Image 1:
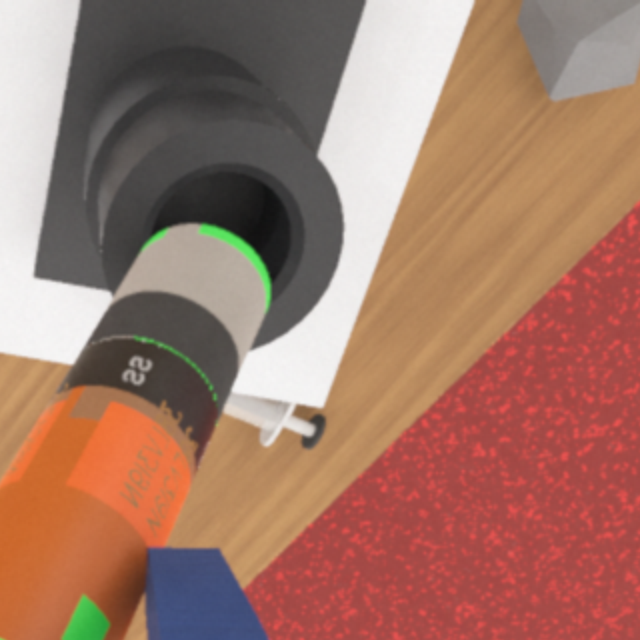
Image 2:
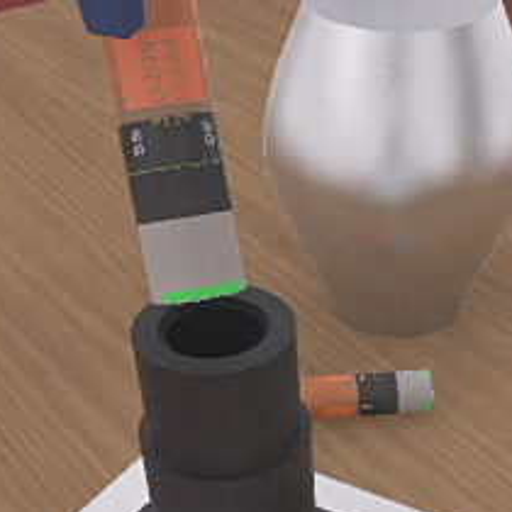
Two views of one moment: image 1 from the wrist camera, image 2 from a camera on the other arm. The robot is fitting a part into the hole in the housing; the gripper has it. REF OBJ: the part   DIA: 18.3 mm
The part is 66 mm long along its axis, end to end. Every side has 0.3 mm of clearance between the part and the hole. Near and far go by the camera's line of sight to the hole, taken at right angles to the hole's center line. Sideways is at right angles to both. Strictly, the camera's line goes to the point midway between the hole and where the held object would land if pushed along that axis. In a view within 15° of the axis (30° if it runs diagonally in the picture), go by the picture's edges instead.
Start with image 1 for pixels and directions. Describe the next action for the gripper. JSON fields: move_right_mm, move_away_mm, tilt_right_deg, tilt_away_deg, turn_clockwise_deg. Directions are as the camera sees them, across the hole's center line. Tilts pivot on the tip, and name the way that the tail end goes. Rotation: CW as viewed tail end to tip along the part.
{"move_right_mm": 4.1, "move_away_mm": -2.2, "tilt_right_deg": 27, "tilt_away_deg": -7, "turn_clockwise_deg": 0}

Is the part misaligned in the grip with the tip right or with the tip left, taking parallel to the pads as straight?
Right

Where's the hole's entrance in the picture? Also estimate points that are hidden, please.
(221, 246)

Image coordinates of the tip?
(202, 283)

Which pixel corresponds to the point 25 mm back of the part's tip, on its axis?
(138, 405)

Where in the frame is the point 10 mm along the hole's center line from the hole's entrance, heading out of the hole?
(232, 270)

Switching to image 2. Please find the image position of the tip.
(200, 297)

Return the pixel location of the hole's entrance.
(213, 326)

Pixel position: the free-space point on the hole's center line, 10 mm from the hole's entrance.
(208, 281)

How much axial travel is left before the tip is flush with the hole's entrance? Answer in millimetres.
4 mm

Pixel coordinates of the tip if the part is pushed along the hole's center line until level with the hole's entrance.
(202, 315)

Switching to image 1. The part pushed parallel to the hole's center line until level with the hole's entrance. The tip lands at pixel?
(198, 273)
